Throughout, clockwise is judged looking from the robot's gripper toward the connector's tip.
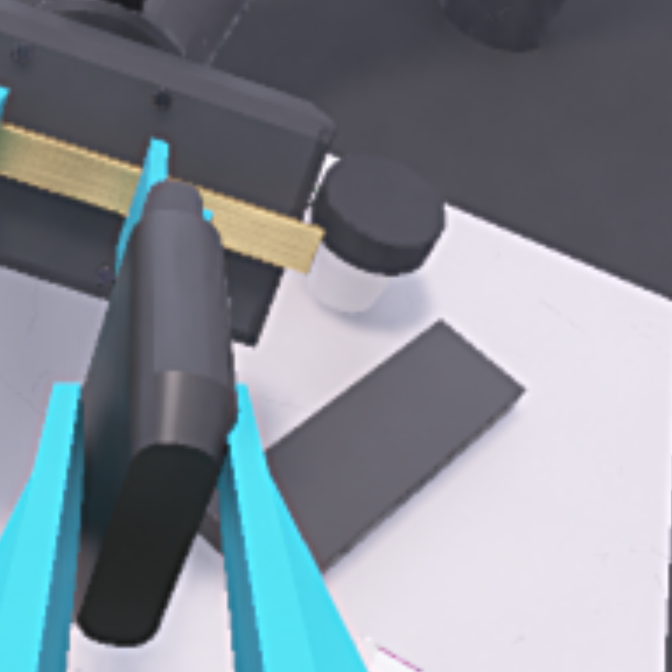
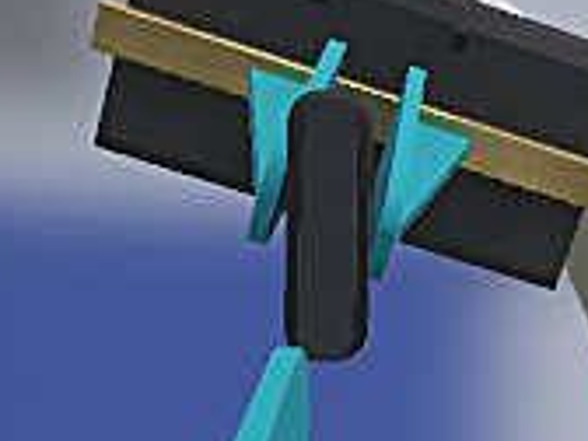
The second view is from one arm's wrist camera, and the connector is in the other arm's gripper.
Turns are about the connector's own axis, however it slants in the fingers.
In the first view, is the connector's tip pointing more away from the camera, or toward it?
Away
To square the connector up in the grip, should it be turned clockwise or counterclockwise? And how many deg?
16° counterclockwise
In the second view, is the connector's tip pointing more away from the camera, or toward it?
Toward
